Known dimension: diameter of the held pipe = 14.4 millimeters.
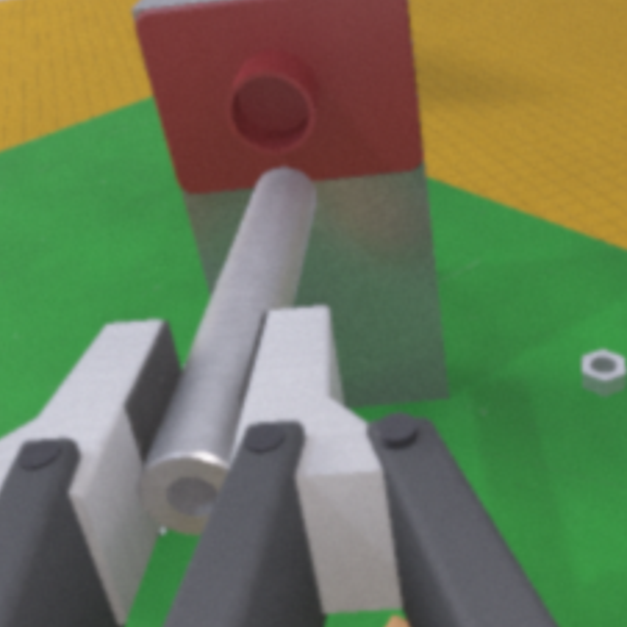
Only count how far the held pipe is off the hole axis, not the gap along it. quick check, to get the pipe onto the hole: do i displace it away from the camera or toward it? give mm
toward the camera, 14.3 mm
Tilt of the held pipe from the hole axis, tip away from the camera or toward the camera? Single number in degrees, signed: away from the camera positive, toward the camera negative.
3
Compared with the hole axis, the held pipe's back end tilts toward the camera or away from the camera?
Toward
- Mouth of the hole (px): (270, 113)
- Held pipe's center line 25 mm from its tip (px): (270, 246)
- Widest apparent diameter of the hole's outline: 79 px
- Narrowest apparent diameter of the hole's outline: 71 px
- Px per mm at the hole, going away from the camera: 3.9
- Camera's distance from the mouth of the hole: 19.3 cm
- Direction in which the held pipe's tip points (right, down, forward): [0.00, -0.44, 0.90]
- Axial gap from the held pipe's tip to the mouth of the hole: 1.13 cm
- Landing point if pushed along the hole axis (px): (290, 175)
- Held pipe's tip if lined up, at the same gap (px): (264, 133)
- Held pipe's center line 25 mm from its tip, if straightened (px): (273, 253)
